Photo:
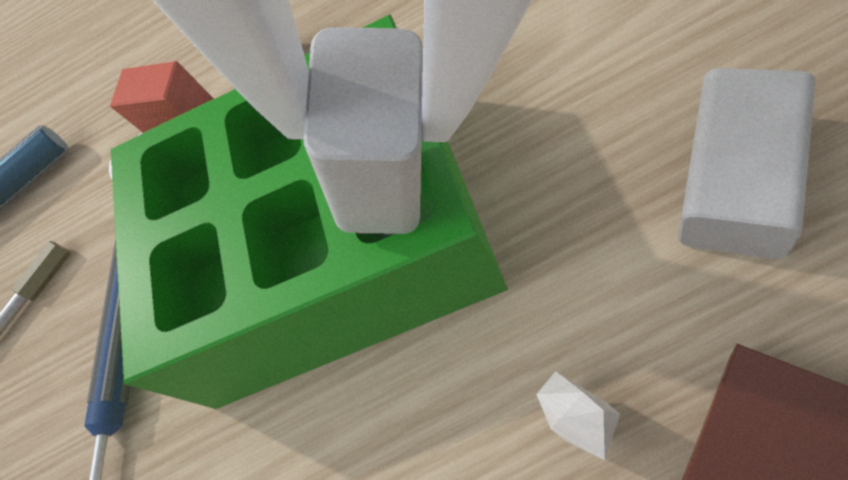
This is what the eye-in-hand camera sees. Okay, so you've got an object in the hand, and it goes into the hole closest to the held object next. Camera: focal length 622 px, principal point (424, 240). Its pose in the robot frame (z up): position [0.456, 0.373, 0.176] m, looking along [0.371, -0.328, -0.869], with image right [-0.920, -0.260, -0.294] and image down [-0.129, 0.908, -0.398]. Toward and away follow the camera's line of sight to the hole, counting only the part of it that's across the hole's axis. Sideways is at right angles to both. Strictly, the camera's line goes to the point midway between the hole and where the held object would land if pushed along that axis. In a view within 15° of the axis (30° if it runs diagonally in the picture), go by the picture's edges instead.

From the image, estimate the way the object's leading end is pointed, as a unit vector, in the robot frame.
[0.33, -0.06, -0.94]

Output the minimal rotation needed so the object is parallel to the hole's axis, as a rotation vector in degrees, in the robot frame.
[3, 19, 0]

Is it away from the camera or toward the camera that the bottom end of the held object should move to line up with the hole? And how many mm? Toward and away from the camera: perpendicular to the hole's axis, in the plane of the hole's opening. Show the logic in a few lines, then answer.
Leading end at (378, 182), hole at (385, 187)
Gap along the axis ≈ 4.6 mm
Pushed straight in, it lands at (385, 190)
Its miss has a component of 2.7 px toward the camera
Scale that way ≈ 3.1 px/mm
Offset = 2.7 / 3.1 = 0.9 mm
=> away, 0.9 mm

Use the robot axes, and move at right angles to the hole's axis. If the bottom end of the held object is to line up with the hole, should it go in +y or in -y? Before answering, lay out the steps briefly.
Move right ≈ 0.6 mm, along [-0.66, -0.75, 0.00]
Move away from the camera ≈ 0.9 mm, along [0.75, -0.66, 0.00]
y: 0.6 × -0.75 + 0.9 × -0.66 = -1.0 mm
=> -y

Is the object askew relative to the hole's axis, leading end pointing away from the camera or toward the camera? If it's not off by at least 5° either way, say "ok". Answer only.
away

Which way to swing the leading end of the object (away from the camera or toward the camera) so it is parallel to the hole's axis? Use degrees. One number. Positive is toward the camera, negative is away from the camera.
+17

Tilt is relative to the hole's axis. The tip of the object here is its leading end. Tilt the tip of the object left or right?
Right

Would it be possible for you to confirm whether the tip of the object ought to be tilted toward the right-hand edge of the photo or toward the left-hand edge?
It ought to be tilted toward the right-hand edge.

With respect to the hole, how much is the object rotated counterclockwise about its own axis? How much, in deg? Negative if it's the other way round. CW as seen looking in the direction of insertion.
-20

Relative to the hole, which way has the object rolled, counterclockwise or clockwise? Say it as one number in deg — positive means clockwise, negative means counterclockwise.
+20
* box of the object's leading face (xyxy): [336, 135, 418, 232]
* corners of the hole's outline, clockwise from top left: (335, 162), (408, 129), (440, 214), (359, 249)
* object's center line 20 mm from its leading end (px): (373, 149)
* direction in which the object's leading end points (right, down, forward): [-0.01, 0.28, 0.96]
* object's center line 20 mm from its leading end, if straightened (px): (347, 140)
